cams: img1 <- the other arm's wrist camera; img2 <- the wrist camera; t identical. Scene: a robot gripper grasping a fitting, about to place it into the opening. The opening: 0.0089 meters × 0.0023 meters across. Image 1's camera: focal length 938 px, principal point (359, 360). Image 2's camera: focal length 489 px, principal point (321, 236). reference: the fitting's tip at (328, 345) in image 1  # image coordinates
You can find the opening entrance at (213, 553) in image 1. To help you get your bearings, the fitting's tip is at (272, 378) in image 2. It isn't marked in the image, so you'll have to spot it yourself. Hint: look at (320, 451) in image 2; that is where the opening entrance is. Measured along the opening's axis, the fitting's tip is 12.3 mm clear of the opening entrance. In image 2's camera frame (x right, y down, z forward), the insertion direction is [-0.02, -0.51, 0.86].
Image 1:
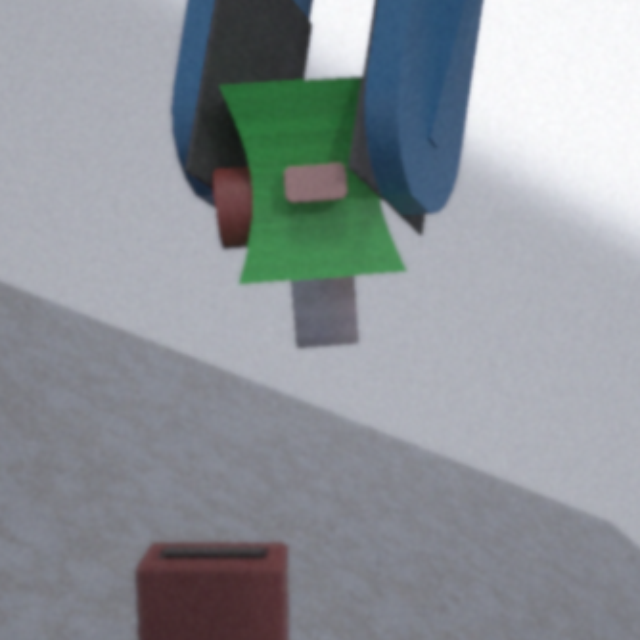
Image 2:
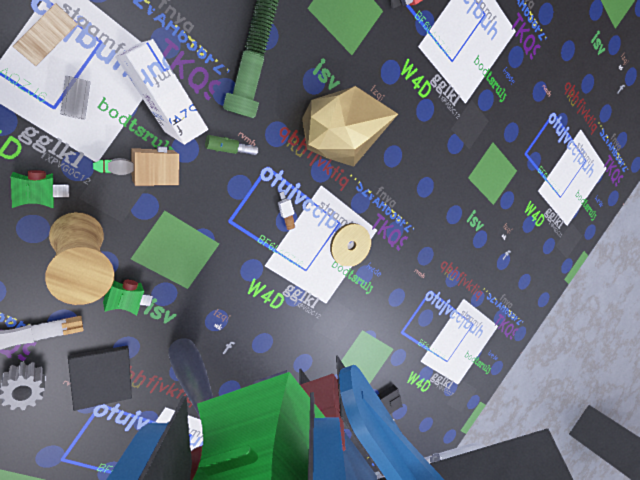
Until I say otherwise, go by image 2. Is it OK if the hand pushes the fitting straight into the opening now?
Not yet. Tilt the fitting's rear end 4° right, pivoting on its leading end. Turn it 3° clockwise, as seen from its rear end. Move the fitting 12 mm right and 41 mm away from the camera. Then guide it straight in.
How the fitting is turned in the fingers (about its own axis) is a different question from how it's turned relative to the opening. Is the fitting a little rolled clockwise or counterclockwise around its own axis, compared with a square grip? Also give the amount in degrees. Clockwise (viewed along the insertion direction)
Counterclockwise, 27°
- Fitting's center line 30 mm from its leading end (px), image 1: (308, 108)
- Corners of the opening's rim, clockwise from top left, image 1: (166, 548), (265, 548), (262, 558), (161, 558)
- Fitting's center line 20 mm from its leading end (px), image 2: (256, 467)
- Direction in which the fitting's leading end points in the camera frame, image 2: [0.05, -0.53, 0.85]
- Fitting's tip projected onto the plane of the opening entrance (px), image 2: (276, 337)
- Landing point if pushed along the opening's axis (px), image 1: (328, 438)
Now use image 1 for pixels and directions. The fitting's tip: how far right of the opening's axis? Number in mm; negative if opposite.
12
